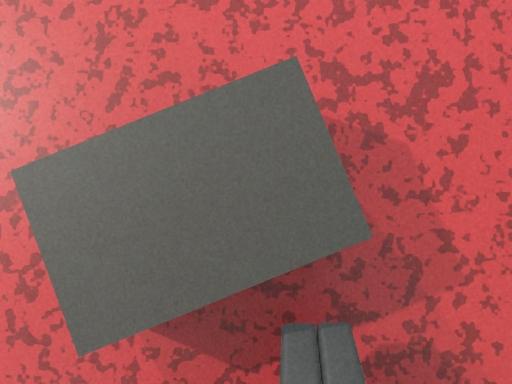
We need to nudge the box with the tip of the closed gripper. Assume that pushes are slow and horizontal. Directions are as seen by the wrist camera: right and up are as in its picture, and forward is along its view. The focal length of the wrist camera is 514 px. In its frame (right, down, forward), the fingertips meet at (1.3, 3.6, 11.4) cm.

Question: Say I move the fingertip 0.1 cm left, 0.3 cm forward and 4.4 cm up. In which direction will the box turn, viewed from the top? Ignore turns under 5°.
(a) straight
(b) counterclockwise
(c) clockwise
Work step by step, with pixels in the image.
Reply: The push goes from (314, 354) to (307, 156).
In the image, it goes mostly up.
The center of mass is at (201, 208).
The push's line passes right of the center of mass.
Pushing up, right of the center of mass, turns it counterclockwise.
Answer: b

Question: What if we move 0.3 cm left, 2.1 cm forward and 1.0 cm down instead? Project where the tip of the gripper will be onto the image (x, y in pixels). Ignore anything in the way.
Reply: (293, 367)

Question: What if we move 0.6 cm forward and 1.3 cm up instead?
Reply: (309, 290)

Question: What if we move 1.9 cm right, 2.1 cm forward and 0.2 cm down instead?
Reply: (378, 337)
